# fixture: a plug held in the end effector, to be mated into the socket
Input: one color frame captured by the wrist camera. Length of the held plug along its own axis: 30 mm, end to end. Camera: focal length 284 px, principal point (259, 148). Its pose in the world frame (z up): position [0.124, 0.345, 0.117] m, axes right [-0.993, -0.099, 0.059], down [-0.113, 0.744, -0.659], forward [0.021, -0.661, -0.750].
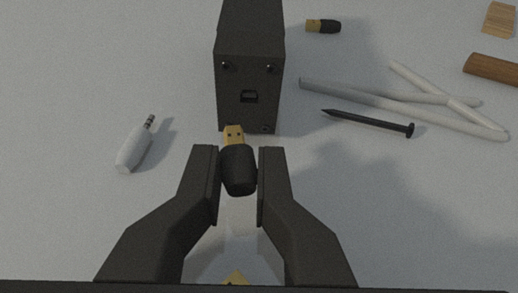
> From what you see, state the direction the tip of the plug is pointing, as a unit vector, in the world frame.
[0.26, -0.96, -0.08]
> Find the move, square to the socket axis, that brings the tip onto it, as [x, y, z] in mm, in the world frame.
[-5.7, -0.5, 0.7]
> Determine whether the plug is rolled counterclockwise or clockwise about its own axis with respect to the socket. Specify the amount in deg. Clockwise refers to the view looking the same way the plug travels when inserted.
2° counterclockwise
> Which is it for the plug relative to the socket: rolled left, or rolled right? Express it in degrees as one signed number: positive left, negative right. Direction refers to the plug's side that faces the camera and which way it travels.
+2
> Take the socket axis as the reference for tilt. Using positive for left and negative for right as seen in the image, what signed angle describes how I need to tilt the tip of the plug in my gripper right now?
-10°
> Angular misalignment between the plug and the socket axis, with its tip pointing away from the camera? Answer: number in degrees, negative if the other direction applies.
+5
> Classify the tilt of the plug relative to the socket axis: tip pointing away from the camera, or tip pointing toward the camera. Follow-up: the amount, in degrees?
5° away
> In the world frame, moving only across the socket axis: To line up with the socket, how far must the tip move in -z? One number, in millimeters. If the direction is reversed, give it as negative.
-0.7
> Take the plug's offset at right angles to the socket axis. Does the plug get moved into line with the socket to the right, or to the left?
right
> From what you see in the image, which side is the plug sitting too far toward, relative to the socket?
The left
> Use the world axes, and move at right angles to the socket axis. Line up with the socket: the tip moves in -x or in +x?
-x
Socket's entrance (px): (249, 96)
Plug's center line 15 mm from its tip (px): (237, 158)
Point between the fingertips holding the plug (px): (239, 162)
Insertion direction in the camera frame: [0.01, -0.75, 0.66]
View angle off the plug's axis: 41°
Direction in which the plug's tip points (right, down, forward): [-0.17, -0.69, 0.70]
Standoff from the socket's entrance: 22.4 mm
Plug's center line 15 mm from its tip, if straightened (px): (230, 160)
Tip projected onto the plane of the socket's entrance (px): (236, 97)
